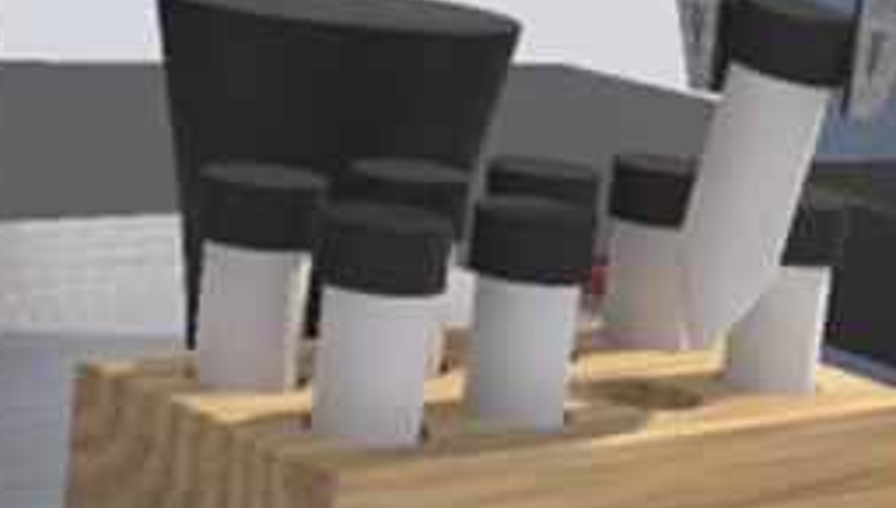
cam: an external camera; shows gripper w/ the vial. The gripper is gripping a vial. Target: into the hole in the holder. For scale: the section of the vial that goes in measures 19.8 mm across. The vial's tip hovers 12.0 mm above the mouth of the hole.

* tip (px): (700, 346)
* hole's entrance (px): (645, 395)
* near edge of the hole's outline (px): (642, 409)
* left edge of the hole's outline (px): (587, 387)
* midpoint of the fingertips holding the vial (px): (783, 102)
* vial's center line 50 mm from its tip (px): (770, 109)
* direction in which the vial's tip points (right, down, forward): [-0.26, 0.92, 0.29]
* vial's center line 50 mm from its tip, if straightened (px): (733, 97)
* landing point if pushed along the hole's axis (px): (692, 405)
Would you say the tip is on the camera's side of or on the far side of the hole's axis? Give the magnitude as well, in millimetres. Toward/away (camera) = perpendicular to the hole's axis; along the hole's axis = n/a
Can't tell exactly from this view: probably between 8.0 mm to the camera's side and 5.0 mm to the far side. I'd look again from closer, or from another side.
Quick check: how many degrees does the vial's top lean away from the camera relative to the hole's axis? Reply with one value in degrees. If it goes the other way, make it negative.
-6
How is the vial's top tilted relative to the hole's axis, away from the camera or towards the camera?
towards
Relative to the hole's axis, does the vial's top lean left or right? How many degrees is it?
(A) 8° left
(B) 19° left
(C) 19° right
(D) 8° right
D
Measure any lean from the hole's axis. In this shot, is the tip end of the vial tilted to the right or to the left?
It's tilted to the left.
